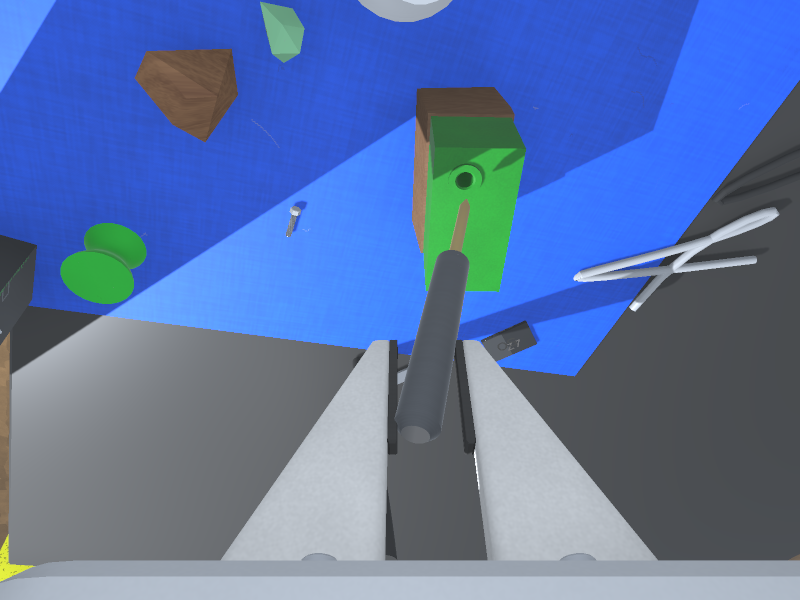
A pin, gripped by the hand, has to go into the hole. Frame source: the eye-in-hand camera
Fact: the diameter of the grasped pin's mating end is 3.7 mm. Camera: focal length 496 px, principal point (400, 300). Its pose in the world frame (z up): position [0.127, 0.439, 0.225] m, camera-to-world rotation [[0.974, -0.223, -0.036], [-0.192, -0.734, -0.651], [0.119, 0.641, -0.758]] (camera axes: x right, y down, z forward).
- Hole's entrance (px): (465, 180)
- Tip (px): (466, 199)
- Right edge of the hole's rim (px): (473, 178)
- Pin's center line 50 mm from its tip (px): (447, 286)
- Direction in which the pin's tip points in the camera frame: [0.21, -0.64, 0.74]
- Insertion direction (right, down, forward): [0.00, -0.64, 0.76]
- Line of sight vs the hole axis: 27 degrees
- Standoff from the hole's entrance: 8.2 mm
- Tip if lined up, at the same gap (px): (467, 191)
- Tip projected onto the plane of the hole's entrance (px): (464, 188)
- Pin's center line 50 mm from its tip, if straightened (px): (485, 287)
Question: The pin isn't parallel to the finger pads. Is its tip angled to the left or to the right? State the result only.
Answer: Right
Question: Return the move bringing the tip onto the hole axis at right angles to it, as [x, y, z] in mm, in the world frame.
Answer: [0.7, 3.1, 0.0]
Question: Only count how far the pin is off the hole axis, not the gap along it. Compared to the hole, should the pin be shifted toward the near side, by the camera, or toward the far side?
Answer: Toward the near side, 3.0 mm.
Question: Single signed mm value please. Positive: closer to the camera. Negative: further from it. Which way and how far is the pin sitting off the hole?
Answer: -3.0
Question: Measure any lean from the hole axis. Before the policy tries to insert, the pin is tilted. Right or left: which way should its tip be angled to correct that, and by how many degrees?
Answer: Left, 12 degrees
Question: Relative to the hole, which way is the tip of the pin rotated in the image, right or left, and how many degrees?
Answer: Right, 12 degrees
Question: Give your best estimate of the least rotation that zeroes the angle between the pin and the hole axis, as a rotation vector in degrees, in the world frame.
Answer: [2, 12, 0]
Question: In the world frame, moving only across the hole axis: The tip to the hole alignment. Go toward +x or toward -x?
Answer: +x
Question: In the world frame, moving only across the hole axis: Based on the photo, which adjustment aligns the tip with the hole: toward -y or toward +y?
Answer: +y
